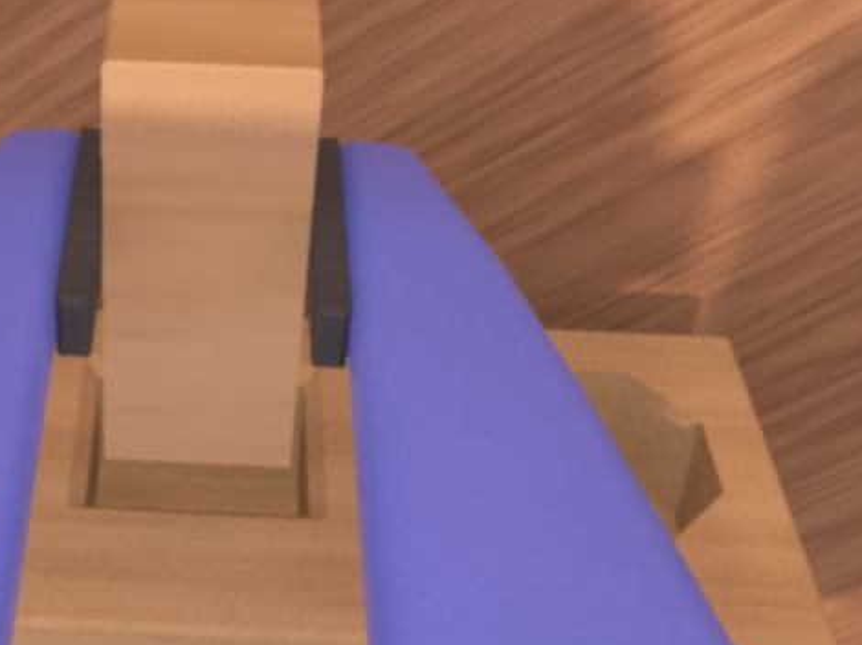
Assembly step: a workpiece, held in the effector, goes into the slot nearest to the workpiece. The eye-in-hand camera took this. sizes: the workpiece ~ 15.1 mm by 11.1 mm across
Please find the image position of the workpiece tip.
(198, 414)
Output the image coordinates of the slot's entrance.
(199, 432)
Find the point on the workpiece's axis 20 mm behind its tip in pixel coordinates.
(205, 232)
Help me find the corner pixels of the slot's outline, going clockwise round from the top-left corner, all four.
(98, 366), (305, 375), (310, 505), (84, 495)
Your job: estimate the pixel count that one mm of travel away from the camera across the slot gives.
8.4
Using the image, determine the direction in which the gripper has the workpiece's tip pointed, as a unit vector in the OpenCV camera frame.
[-0.02, 0.84, 0.55]
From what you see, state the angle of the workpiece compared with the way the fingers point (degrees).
90
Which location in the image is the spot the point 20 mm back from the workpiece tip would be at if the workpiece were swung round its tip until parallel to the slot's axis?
(205, 232)
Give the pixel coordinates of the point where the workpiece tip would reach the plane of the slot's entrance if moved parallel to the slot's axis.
(196, 476)
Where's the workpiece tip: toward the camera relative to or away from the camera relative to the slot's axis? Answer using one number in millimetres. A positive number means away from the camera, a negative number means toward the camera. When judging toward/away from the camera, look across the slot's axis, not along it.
-5.0
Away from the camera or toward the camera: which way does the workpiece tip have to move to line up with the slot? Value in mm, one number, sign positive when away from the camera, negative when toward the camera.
5.0
